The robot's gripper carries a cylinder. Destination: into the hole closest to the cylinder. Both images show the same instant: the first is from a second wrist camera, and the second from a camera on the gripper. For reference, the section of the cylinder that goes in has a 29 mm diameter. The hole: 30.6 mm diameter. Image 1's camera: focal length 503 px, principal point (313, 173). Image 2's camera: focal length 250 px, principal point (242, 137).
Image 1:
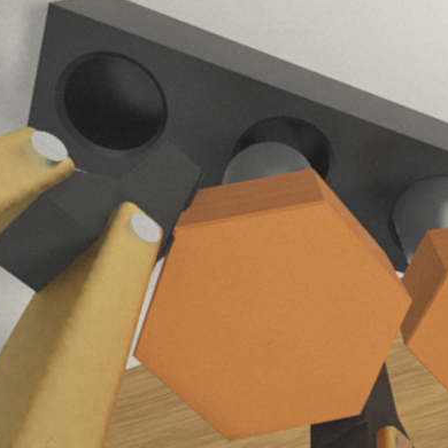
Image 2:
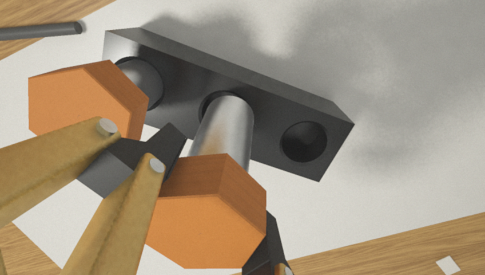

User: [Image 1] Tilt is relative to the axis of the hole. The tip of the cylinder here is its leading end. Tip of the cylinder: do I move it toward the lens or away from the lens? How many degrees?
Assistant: Toward the lens, 9°
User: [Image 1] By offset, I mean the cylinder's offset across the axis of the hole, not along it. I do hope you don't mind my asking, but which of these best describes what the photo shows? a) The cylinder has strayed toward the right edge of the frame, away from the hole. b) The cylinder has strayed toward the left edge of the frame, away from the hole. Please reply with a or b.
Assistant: b
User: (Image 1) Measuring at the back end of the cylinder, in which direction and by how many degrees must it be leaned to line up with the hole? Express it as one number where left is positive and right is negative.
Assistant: +3°
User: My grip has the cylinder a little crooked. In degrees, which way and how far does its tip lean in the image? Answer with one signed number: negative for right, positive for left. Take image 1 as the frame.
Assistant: 3°
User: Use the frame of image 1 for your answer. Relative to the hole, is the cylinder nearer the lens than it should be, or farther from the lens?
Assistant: Farther
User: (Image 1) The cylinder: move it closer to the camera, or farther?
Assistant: Closer
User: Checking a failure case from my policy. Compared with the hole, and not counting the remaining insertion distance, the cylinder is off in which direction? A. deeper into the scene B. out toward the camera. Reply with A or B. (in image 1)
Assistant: A
